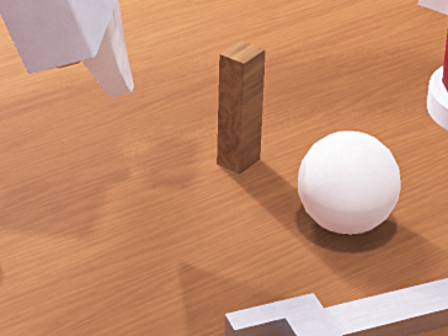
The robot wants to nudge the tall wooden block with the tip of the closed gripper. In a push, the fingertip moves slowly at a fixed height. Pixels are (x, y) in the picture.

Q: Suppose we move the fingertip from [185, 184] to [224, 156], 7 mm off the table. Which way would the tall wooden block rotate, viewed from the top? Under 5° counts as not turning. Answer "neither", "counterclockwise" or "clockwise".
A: clockwise
